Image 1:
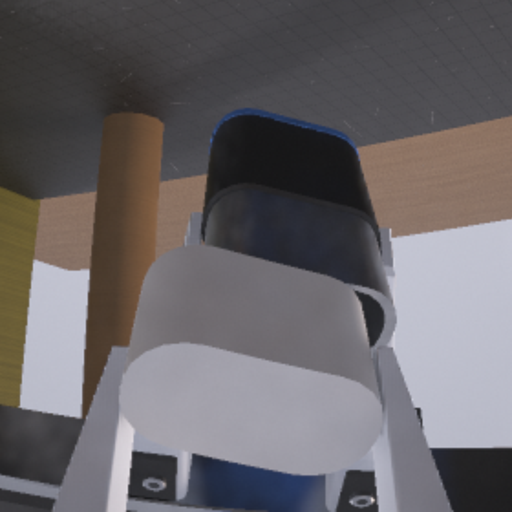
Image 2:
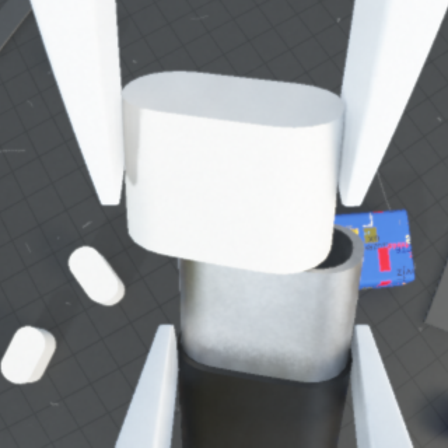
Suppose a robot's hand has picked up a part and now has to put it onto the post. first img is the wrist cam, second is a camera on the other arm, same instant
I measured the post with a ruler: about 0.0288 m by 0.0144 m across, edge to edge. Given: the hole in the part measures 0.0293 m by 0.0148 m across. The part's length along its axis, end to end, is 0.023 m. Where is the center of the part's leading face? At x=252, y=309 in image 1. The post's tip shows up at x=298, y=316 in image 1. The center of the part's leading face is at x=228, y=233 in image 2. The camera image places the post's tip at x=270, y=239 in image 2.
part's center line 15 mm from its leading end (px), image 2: x=230, y=147
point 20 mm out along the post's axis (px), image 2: x=277, y=120
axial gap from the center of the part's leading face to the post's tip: 0.2 mm
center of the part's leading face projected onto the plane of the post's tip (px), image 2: x=228, y=234
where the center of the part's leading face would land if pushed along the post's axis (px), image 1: x=252, y=308

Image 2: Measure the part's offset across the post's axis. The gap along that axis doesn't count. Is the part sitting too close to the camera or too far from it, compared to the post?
Too far

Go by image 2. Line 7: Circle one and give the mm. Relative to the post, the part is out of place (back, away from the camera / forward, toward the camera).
Back, away from the camera, 0.9 mm

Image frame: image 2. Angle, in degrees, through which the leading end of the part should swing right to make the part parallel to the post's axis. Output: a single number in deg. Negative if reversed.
0

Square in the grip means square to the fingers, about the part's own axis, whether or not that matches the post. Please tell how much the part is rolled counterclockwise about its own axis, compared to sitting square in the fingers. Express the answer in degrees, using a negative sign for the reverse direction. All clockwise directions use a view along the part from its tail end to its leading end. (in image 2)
-17

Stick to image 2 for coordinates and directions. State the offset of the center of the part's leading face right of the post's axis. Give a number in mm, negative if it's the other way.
-6.6

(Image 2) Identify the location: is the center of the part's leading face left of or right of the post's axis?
left

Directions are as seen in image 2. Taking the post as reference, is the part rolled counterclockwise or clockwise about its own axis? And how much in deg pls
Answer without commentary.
1° clockwise

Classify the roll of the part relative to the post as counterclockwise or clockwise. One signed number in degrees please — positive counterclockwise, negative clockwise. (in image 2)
-1

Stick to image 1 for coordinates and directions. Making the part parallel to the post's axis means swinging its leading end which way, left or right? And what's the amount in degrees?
0°

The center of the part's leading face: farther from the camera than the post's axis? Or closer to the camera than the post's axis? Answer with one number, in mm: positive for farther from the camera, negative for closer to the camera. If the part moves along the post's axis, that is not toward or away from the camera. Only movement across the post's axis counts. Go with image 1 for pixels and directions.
-1.7
